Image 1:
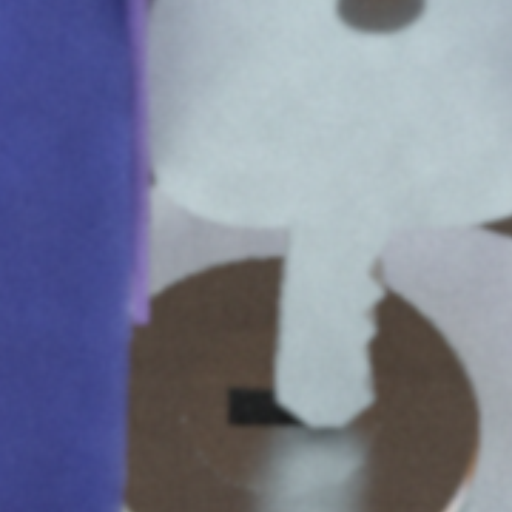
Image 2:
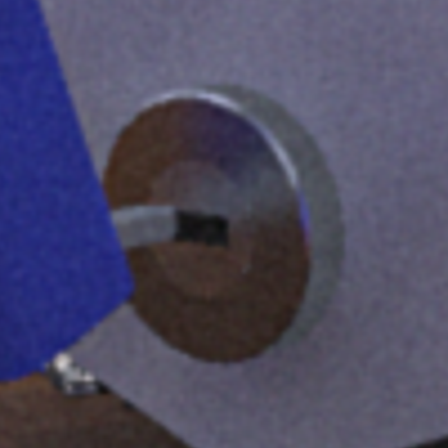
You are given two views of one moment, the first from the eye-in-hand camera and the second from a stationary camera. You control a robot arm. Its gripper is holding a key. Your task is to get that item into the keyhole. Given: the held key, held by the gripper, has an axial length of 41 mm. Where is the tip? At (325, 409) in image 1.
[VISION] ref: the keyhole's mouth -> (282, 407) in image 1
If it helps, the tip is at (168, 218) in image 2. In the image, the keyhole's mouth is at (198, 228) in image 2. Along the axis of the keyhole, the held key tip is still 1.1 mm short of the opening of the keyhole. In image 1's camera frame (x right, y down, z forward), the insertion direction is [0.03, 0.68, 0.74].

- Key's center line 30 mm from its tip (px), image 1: (365, 82)
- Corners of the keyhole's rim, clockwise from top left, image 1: (227, 387), (335, 389), (337, 428), (227, 426)
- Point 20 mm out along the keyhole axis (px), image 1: (294, 198)
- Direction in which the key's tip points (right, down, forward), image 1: [0.02, 0.65, 0.76]
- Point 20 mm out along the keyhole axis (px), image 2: (42, 268)
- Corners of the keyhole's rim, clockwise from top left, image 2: (169, 209), (227, 216), (229, 248), (170, 240)
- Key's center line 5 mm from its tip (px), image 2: (130, 225)
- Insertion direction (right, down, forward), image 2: [0.73, -0.11, 0.67]
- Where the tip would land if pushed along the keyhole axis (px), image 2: (176, 216)
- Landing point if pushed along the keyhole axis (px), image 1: (324, 419)
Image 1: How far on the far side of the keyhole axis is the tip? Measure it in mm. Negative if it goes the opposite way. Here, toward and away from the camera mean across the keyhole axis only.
-0.6
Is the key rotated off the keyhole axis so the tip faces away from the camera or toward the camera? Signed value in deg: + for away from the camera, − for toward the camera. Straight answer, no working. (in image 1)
2.3
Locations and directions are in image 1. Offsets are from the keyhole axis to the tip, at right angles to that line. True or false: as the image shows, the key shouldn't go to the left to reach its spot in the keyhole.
False
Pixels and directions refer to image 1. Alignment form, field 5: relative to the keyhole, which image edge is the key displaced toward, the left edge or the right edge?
Right edge
